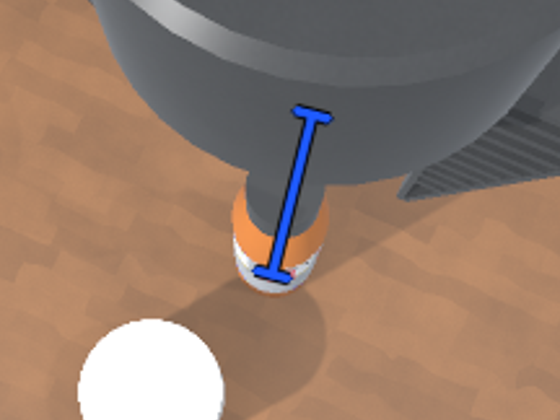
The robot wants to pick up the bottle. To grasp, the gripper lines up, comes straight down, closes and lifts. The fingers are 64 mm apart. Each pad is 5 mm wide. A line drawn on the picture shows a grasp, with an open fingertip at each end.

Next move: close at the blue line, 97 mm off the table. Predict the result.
It's held firmly, and lifts cleanly.
